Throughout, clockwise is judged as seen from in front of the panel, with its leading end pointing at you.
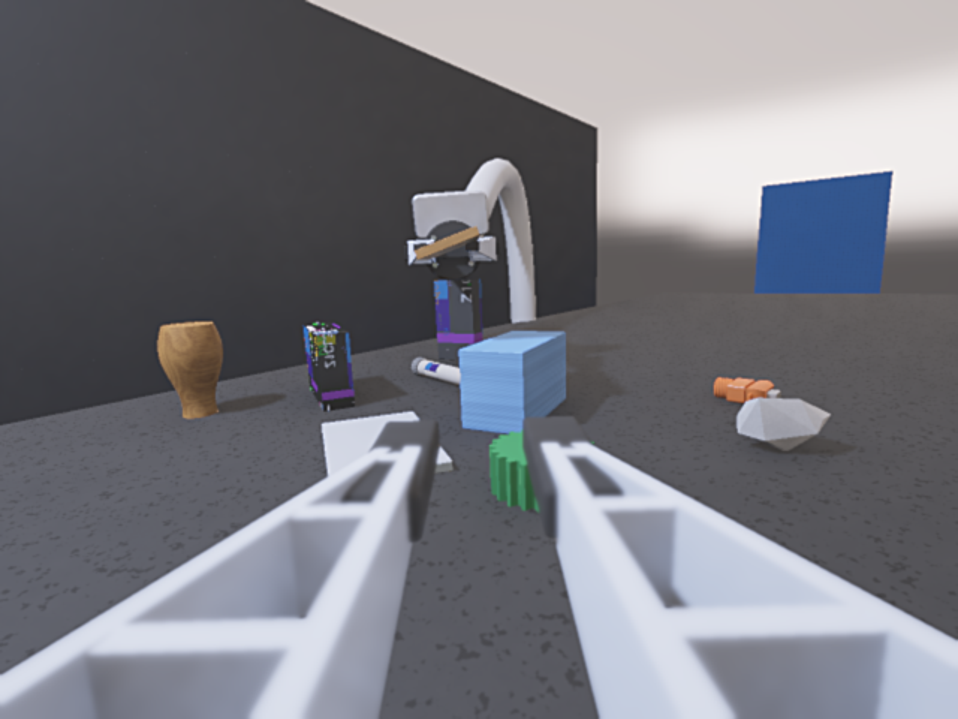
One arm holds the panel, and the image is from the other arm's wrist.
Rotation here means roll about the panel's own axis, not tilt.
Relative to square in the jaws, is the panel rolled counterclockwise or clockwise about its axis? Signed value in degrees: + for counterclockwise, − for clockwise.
19
